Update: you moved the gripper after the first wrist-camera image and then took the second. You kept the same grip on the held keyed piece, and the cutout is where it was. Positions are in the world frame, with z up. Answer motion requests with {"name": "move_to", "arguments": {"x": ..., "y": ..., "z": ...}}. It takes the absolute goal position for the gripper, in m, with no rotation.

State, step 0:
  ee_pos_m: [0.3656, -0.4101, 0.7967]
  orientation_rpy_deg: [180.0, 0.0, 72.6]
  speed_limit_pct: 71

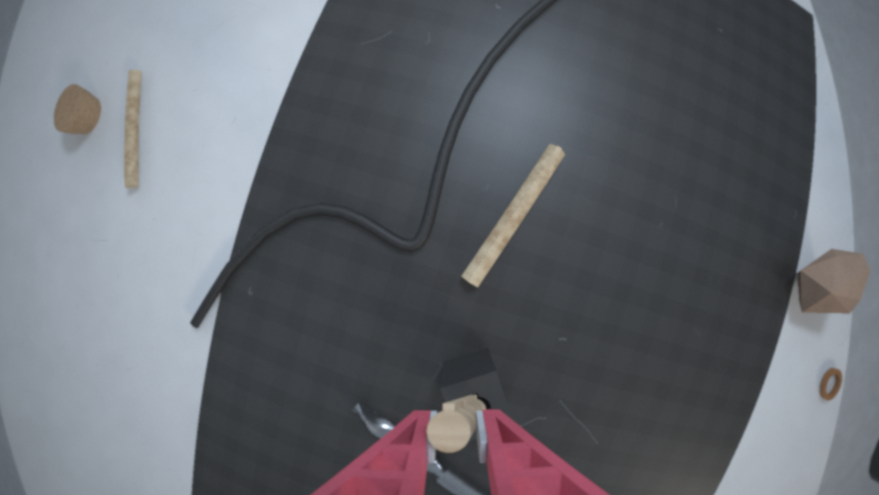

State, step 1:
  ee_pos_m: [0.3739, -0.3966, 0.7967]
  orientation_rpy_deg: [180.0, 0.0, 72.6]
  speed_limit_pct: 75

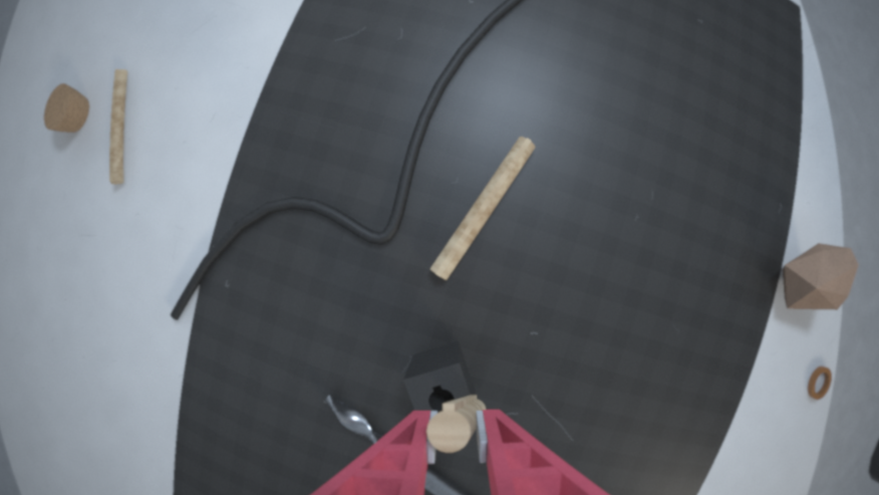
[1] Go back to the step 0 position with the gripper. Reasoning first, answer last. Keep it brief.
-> Now at [0.3739, -0.3966, 0.7967]
Move by [-0.0083, -0.0135, 0.0000]
x: 0.3739 - 0.0083 = 0.3656
y: -0.3966 - 0.0135 = -0.4101
z: 0.7967 + 0.0000 = 0.7967
Final answer: {"name": "move_to", "arguments": {"x": 0.3656, "y": -0.4101, "z": 0.7967}}
